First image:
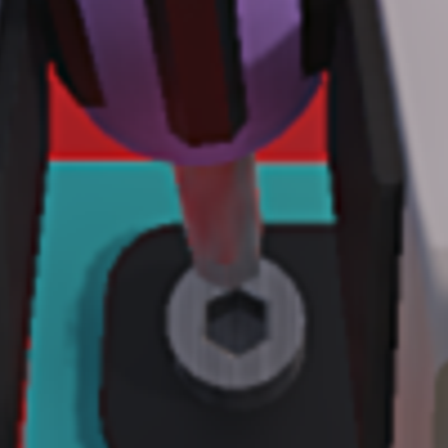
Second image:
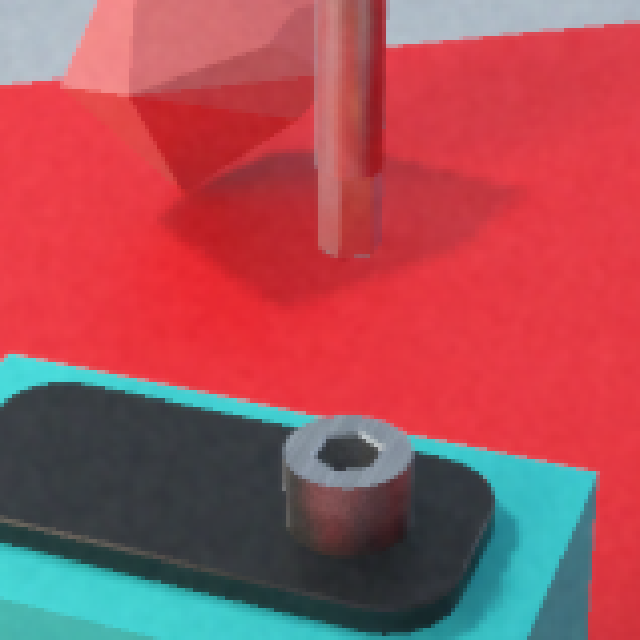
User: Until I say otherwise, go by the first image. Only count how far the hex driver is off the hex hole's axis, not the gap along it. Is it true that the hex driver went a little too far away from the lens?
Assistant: No
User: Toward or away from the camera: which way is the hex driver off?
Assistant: Toward the camera
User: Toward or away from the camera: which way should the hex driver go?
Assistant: Away from the camera
